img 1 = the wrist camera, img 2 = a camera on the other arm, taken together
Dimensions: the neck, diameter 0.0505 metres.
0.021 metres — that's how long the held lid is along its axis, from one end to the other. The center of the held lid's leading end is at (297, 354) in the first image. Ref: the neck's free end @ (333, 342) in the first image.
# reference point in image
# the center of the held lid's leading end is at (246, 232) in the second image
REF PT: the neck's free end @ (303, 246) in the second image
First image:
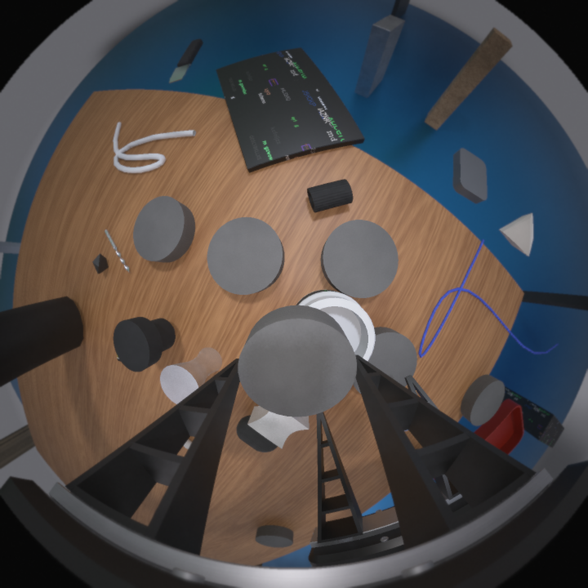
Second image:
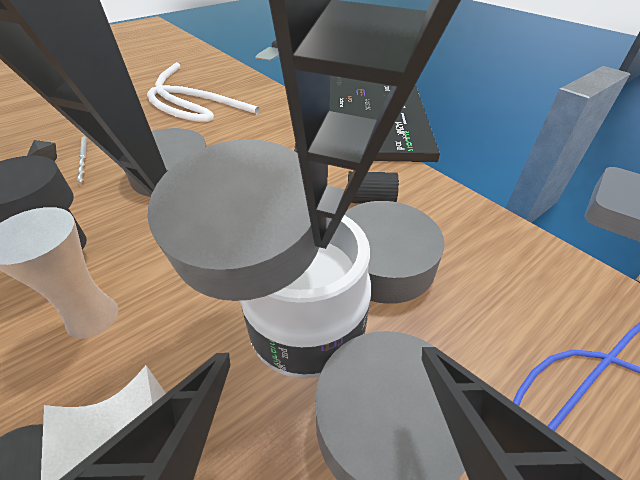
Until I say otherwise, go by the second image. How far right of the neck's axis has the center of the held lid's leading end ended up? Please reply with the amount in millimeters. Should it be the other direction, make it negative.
-20
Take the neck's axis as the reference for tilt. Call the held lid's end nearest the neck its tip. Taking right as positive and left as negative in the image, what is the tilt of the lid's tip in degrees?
3°
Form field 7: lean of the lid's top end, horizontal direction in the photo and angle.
Left, 3°
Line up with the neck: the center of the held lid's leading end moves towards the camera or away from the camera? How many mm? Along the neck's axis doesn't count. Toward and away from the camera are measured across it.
towards, 6 mm
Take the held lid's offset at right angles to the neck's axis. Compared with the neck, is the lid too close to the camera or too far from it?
Too far
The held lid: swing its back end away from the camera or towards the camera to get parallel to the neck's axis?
away
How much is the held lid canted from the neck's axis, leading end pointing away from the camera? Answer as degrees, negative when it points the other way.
+10
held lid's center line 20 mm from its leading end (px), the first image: (297, 374)
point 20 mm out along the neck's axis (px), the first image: (339, 353)
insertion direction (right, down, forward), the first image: [0.04, -0.06, 1.00]
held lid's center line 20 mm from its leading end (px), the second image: (235, 196)
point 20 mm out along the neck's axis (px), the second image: (301, 205)
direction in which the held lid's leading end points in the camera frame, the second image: [0.02, 0.58, 0.82]
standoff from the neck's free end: 5 mm
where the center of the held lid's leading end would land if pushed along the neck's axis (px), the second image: (248, 242)
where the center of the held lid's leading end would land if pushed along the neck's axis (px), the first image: (297, 351)
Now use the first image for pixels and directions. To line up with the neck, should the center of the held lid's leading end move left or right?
right
